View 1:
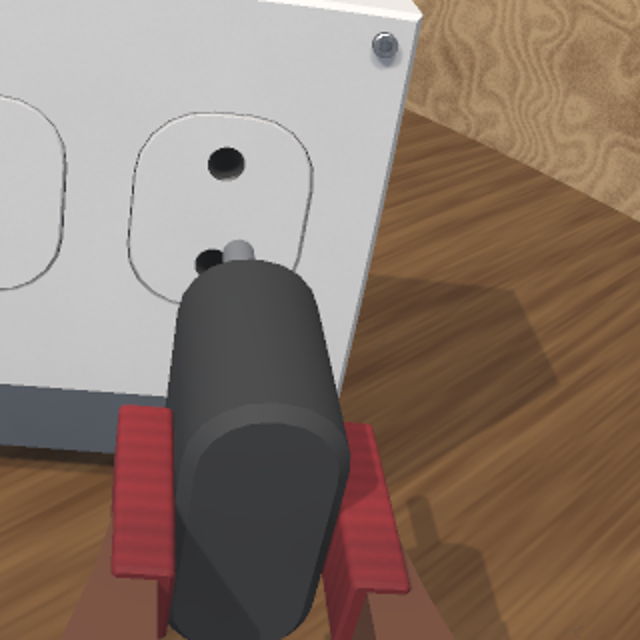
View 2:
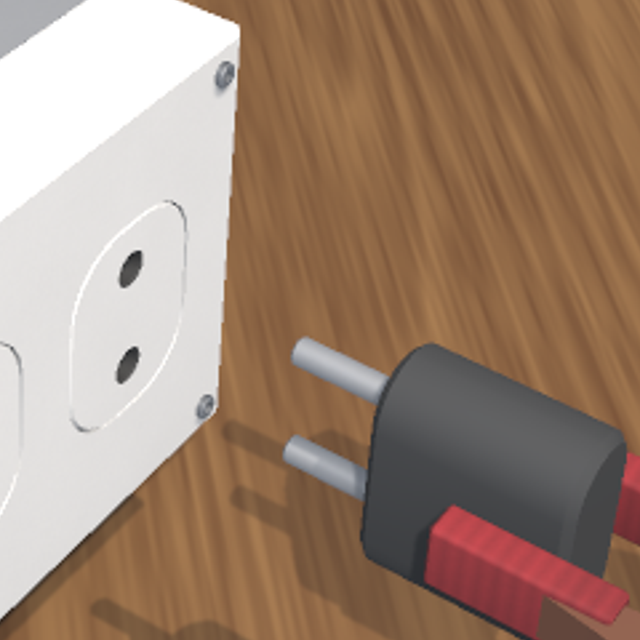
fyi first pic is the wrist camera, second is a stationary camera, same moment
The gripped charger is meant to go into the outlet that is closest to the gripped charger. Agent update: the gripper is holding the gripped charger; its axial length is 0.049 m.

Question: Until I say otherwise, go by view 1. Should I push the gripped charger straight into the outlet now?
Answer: Yes. It's lined up and straight, so push it straight in.
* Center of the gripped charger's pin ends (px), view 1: [229, 309]
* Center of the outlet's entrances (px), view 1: [219, 215]
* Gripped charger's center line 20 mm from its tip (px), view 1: [237, 391]
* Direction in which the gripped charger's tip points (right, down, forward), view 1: [0.02, -0.61, 0.79]
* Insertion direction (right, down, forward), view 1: [0.02, -0.61, 0.79]
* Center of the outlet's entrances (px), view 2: [129, 317]
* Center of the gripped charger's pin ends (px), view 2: [292, 398]
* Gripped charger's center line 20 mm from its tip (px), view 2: [410, 457]
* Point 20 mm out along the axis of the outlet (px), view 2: [238, 371]
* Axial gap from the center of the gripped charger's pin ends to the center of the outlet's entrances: 29.7 mm
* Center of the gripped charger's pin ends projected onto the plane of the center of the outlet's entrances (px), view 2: [129, 317]
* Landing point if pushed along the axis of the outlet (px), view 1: [219, 215]
